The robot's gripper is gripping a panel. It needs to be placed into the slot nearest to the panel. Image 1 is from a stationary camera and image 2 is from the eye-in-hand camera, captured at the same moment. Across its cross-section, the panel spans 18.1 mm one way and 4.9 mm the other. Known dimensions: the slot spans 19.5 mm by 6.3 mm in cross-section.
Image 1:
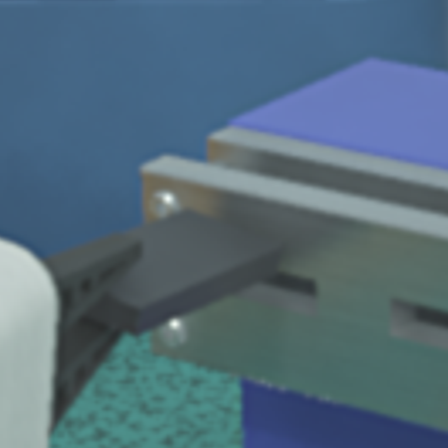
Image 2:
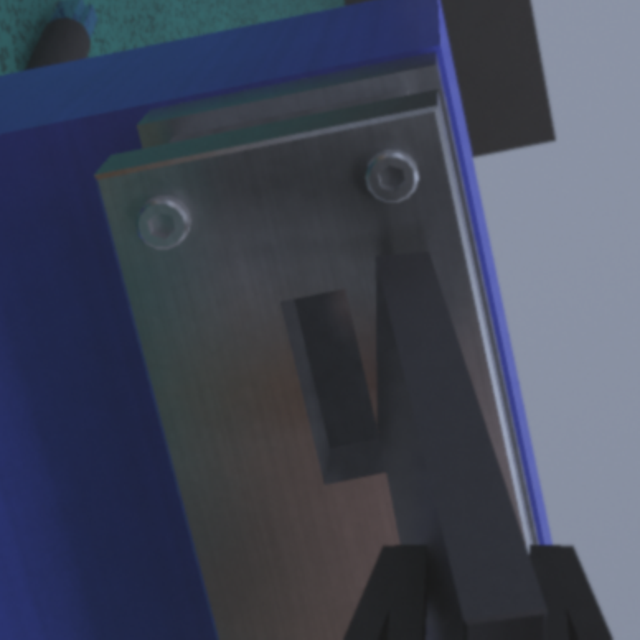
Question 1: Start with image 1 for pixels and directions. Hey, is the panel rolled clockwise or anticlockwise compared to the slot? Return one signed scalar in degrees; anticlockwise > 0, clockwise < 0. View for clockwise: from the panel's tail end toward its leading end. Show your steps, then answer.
Across its leading end, its midline runs from (229, 254) to (236, 226)
Matched to the slot, that would run from (232, 255) to (233, 225)
So it's rolled about 11° clockwise
Answer: -11
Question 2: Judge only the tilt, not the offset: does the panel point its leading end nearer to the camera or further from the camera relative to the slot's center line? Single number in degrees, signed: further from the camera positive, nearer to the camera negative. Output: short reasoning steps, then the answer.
Leading end at (233, 240)
30 mm back along its center line: (136, 280)
If it were straight, that would be at (112, 299)
The difference has a component of 27.2 px nearer to the camera
At about 4.67 px/mm, that's 27.2 / 4.67 = 5.8 mm
Its tail end leans asin(5.8 / 30) = 11° that way, so its leading end points further from the camera
Answer: +11
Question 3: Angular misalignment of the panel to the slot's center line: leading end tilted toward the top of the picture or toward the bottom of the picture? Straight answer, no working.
Down
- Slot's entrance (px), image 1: (267, 286)
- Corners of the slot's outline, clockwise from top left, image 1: (218, 256), (316, 279), (317, 317), (220, 293)
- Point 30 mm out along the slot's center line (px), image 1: (149, 347)
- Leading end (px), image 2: (402, 339)
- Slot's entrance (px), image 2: (334, 388)
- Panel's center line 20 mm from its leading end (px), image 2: (437, 477)
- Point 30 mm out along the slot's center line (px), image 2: (304, 586)
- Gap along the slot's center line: 2.5 mm
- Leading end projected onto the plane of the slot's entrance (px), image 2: (402, 327)
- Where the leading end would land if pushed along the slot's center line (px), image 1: (242, 235)
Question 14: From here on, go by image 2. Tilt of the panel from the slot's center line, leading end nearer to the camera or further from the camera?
Nearer
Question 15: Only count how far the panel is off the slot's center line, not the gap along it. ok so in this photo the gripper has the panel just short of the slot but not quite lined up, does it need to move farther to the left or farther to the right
farther to the left
